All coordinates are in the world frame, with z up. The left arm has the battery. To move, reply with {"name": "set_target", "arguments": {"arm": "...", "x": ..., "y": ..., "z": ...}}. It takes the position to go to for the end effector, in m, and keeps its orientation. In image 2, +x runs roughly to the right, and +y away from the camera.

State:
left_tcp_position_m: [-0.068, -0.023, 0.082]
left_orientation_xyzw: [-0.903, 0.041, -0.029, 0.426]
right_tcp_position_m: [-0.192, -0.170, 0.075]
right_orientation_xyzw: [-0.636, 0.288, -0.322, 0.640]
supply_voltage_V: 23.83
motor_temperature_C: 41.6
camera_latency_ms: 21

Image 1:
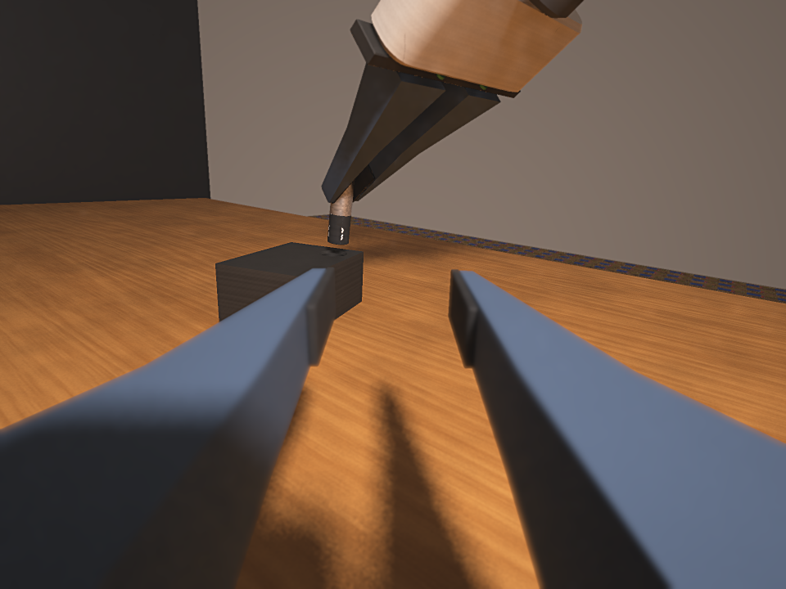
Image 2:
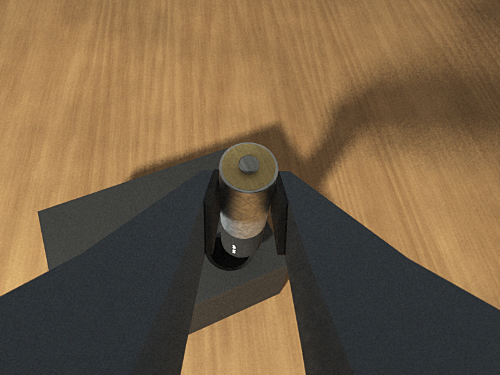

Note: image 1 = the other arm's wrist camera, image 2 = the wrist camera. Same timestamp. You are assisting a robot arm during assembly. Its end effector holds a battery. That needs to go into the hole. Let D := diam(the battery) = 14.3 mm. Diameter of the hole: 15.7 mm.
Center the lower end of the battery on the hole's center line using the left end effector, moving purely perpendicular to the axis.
{"name": "set_target", "arguments": {"arm": "left", "x": -0.072, "y": -0.023, "z": 0.082}}

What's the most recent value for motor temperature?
41.6 C
